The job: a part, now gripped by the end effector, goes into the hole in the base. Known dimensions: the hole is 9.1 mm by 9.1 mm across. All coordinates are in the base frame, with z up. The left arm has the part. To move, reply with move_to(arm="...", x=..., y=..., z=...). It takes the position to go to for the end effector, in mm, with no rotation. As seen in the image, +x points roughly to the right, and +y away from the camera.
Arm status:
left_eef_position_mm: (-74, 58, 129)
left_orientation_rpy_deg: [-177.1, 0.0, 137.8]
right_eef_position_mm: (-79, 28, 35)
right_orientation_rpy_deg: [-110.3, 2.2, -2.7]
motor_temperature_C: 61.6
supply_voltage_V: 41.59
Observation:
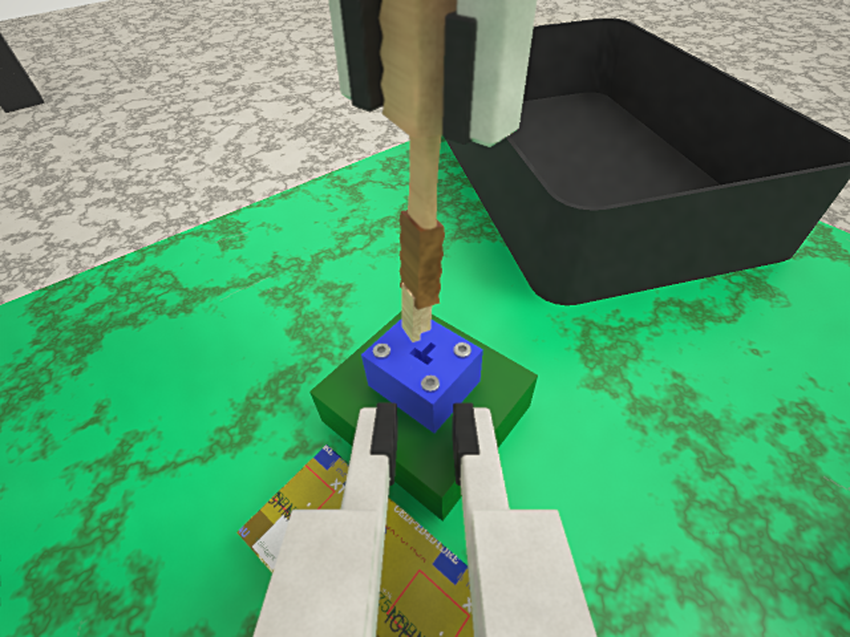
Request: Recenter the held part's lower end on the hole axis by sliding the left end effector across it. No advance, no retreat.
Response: move_to(arm="left", x=-72, y=57, z=129)
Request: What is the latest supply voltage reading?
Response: 41.59 V
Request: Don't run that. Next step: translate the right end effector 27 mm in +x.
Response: move_to(arm="right", x=-52, y=28, z=35)
